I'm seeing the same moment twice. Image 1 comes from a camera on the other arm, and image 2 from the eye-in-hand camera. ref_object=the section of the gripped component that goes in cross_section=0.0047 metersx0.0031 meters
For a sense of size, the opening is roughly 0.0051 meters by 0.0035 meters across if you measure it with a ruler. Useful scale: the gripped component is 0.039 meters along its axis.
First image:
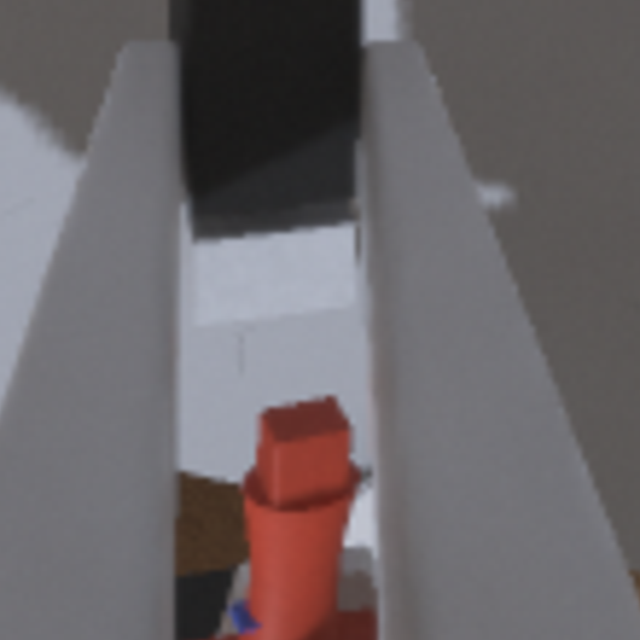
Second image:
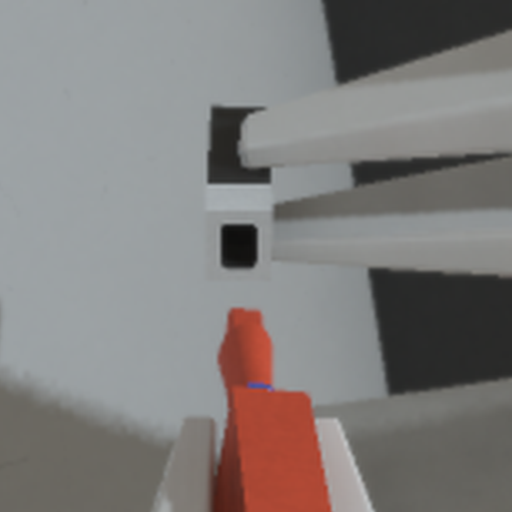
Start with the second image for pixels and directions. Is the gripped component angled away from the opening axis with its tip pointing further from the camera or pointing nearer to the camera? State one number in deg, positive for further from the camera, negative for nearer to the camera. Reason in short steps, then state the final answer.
Tip at (241, 328)
20 mm back along its center line: (257, 452)
If it were straight, that would be at (241, 463)
The difference has a component of 9.7 px nearer to the camera
At about 9.27 px/mm, that's 9.7 / 9.27 = 1.0 mm
Its tail end leans asin(1.0 / 20) = 3° that way, so its tip points further from the camera
Answer: 3
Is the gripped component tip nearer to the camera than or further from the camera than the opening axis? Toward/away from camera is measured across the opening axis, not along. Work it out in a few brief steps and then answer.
The second image: tip at (241, 328), opening at (238, 246)
The first image: tip at (306, 419), opening at (262, 272)
Let g be the gap along the axis, d the offset away from the second image's camera, and s the offset to the right in the second image
s ≈ 0.4 mm
In the second image it looks 7.9 mm out along the axis: 0.51 g + 0.86 d = 7.9
In the first image it looks 8.3 mm out along the axis: 0.73 g - 0.13 d + 0.67 s = 8.3
Solving: g = 11.4 mm, d = 2.4 mm
Answer: Further
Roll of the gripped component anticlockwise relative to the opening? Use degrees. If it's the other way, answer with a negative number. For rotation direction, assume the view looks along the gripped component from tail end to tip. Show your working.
Across its tip, its midline runs from (225, 327) to (258, 330)
Matched to the opening, that would run from (225, 329) to (258, 328)
So it's rolled about 8° clockwise
Answer: -8
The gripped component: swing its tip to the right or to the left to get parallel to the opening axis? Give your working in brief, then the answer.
Tip at (241, 328)
20 mm back along its center line: (257, 452)
If it were straight, that would be at (241, 463)
The difference has a component of 15.8 px to the right
At about 12.07 px/mm, that's 15.8 / 12.07 = 1.3 mm
Its tail end leans asin(1.3 / 20) = 4° that way, so its tip points to the left
Answer: Right
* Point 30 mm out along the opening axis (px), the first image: (261, 624)
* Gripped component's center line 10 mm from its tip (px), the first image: (296, 543)
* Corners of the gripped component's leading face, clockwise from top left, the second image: (229, 306), (261, 309), (254, 351), (222, 347)
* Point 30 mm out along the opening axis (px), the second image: (237, 429)
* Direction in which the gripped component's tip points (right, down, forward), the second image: [-0.06, -0.46, 0.88]
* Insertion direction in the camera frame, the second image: [0.00, -0.51, 0.86]
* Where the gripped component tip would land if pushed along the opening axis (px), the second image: (242, 266)
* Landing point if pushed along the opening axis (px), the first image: (309, 271)
